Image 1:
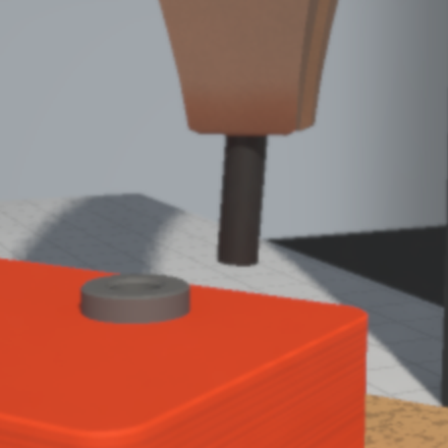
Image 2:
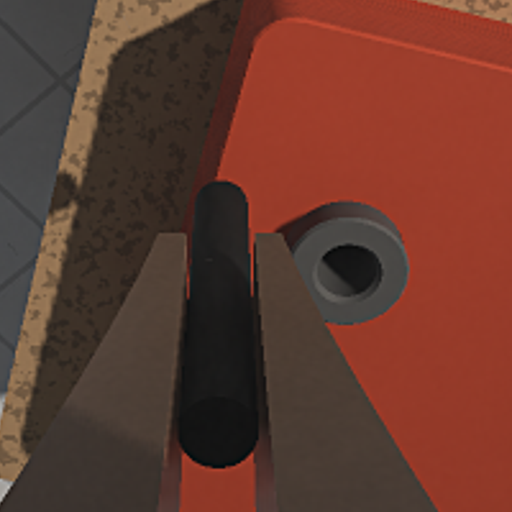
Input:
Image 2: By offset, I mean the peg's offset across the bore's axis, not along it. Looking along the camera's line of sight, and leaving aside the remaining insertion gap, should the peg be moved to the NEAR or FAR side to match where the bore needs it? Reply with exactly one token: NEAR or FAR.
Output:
FAR
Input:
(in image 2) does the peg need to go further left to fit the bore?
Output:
no
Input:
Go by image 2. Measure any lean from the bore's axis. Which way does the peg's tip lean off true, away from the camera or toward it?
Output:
Away
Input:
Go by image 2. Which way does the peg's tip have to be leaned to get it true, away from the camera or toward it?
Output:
Toward
